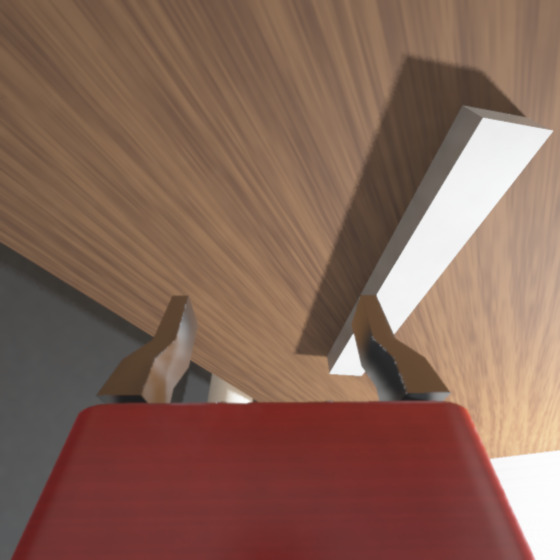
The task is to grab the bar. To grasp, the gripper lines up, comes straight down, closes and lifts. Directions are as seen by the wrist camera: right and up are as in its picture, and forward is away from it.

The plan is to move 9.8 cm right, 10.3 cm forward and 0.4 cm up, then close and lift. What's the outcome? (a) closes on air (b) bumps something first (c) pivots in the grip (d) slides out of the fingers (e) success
e

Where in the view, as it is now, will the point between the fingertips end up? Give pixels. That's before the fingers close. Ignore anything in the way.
(391, 293)

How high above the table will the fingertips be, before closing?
1.3 cm
